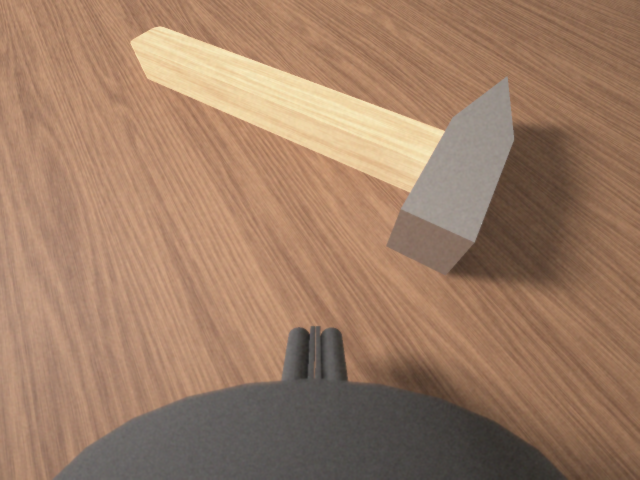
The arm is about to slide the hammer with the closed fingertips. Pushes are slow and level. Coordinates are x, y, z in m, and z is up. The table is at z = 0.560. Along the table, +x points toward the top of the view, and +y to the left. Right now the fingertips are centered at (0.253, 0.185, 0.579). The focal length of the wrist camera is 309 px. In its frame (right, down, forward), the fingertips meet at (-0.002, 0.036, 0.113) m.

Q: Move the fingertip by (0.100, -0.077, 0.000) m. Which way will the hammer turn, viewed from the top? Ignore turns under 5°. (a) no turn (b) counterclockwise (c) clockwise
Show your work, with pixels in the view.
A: The push goes from (315, 338) to (461, 147).
In the view, it goes mostly up.
The center of mass is at (435, 165). Projected to the push's height, it's at (437, 159).
The push's line passes right of the center of mass.
Pushing up, right of the center of mass, turns it counterclockwise.
Answer: b

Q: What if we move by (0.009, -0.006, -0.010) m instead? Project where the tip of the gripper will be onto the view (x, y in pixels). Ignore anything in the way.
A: (329, 322)

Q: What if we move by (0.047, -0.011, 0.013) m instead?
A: (343, 212)
